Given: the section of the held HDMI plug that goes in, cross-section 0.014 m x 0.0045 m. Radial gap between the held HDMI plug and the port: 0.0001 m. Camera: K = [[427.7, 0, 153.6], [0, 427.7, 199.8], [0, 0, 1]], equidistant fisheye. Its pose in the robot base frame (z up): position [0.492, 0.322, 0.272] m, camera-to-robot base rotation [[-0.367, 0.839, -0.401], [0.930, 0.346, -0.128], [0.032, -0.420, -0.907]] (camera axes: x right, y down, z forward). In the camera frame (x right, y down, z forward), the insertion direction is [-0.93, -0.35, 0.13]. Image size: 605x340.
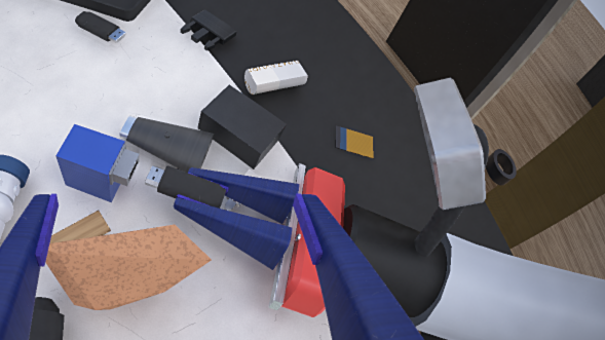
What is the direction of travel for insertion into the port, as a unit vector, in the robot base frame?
[0.00, -1.00, 0.00]

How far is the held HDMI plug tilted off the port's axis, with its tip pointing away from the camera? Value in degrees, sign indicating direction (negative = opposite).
0

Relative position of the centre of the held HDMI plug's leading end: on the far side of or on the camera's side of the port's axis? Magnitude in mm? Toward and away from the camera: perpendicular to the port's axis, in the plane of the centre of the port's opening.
Hard to tell from this view: somewhere between 9.0 mm to the camera's side and 6.0 mm to the far side. A closer look or another angle would help.

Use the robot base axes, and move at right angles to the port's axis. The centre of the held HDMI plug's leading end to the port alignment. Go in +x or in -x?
+x
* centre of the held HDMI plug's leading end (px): (148, 173)
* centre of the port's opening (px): (133, 170)
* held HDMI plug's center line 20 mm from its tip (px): (178, 184)
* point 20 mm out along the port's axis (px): (162, 180)

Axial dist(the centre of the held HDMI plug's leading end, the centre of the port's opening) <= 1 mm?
no
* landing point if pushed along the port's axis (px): (134, 168)
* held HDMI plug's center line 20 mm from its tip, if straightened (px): (178, 184)
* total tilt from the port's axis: 0°
